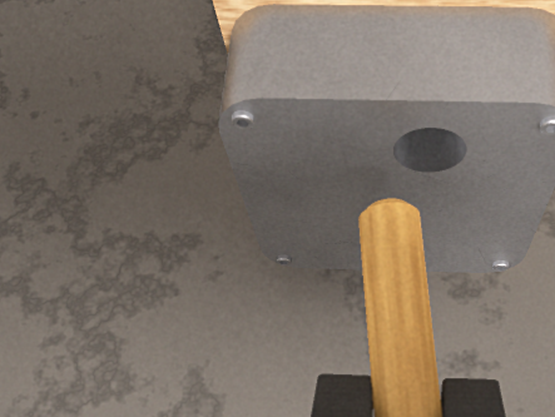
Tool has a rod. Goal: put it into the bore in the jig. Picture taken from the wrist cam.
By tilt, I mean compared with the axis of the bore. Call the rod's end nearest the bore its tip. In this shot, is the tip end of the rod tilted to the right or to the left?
It's tilted to the left.
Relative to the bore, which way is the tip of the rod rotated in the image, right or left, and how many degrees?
Left, 6 degrees
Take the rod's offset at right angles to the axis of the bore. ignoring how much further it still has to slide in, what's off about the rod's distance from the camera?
it's too close
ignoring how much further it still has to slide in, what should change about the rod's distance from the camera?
make it farther
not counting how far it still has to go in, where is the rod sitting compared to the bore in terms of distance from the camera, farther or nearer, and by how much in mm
nearer, 2.0 mm
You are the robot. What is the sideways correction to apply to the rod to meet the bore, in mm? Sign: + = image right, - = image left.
+7.7 mm
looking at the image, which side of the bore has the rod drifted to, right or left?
left
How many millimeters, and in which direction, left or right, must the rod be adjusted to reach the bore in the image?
7.7 mm, right
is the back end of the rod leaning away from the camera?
yes
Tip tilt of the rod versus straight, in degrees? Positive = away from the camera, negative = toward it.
-3°
